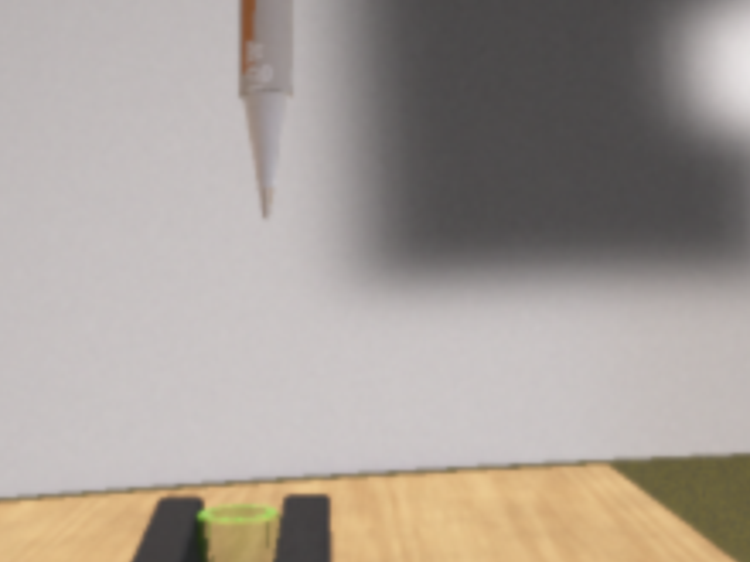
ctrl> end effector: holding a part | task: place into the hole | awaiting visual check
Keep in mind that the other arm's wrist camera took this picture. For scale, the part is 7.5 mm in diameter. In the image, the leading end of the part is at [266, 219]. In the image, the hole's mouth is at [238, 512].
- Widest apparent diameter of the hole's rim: 59 px
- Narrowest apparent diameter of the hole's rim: 12 px
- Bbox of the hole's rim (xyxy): [208, 506, 268, 518]
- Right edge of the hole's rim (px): [268, 511]
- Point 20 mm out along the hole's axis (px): [234, 364]
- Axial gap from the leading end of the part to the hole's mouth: 39.4 mm
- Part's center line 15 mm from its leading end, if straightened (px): [265, 112]
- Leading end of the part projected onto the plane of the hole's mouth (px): [272, 504]

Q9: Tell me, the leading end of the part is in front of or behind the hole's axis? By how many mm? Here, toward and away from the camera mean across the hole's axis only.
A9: Can't tell exactly from this view: probably between 2.0 mm behind and 12.0 mm behind. I'd look again from closer, or from another side.
